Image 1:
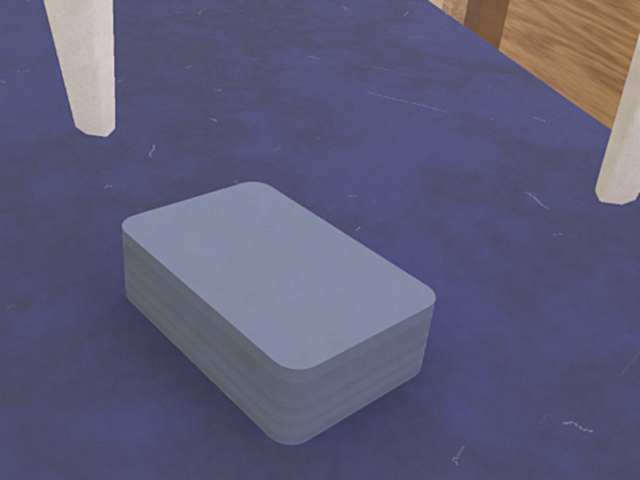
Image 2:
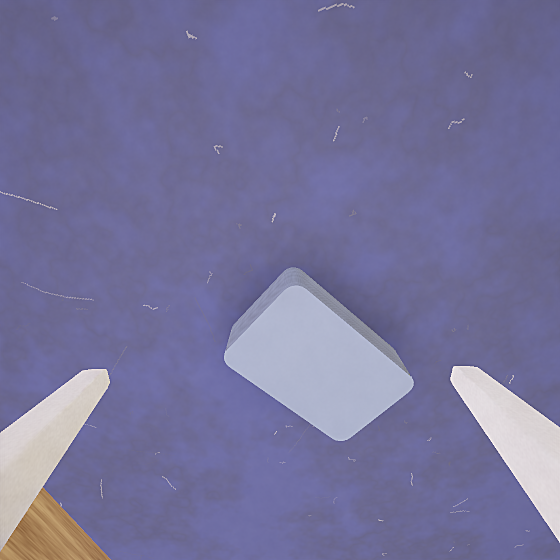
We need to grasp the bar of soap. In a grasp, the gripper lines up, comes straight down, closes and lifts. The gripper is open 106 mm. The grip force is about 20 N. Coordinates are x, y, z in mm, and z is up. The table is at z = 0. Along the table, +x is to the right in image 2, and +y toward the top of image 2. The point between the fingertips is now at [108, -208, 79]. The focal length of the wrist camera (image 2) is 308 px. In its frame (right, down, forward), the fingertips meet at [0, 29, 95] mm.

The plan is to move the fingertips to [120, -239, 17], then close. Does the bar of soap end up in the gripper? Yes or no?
Yes

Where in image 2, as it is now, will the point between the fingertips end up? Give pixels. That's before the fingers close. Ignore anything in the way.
[301, 348]

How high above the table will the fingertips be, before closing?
17 mm

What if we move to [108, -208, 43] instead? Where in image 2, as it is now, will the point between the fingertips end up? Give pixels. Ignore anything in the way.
[279, 319]

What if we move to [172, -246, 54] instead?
[427, 409]

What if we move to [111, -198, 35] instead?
[285, 290]
